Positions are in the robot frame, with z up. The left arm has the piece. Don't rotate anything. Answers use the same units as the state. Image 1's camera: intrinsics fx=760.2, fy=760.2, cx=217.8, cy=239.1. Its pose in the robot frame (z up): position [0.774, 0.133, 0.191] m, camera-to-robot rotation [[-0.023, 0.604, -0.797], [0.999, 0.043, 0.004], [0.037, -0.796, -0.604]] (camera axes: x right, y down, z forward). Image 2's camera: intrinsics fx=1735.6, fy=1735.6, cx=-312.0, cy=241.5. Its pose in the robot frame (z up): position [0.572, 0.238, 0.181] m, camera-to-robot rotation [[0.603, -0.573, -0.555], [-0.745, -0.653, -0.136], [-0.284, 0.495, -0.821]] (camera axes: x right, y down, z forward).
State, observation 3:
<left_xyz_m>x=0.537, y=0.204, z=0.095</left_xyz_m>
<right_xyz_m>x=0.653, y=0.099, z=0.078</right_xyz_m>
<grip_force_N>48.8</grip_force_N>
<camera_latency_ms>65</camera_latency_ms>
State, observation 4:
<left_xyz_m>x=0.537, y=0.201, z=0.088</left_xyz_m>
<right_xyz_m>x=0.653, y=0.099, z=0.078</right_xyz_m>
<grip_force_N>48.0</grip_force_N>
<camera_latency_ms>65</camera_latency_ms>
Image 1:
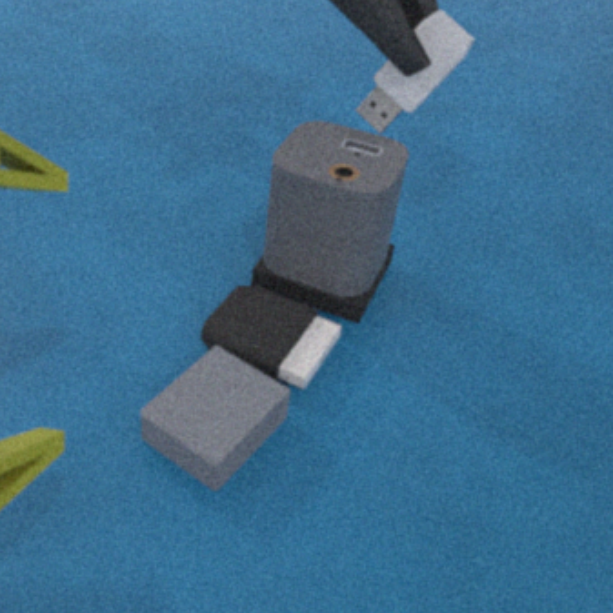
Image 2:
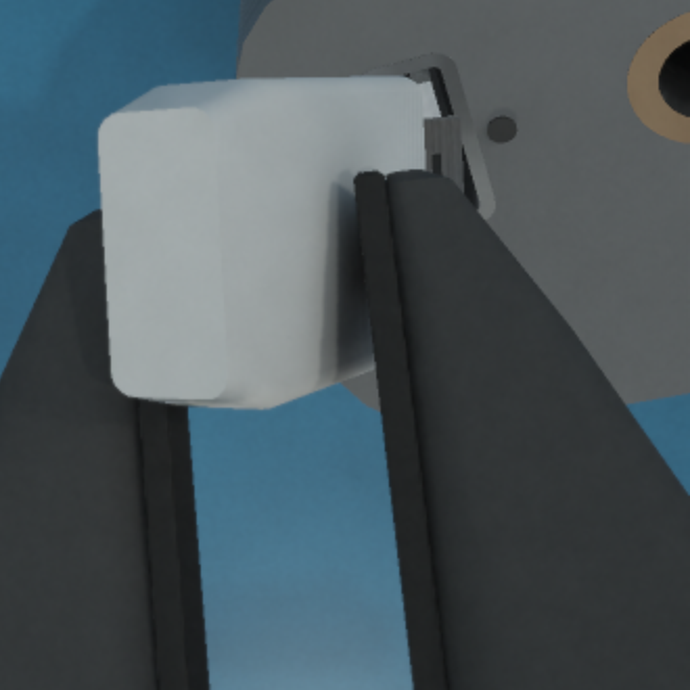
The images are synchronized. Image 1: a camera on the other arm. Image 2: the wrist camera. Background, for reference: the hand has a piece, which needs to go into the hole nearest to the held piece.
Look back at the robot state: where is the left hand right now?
x=0.537, y=0.201, z=0.088
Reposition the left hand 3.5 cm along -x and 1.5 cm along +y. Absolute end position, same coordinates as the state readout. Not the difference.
x=0.502, y=0.216, z=0.088
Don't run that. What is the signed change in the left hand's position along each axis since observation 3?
x=0.000, y=-0.003, z=-0.007
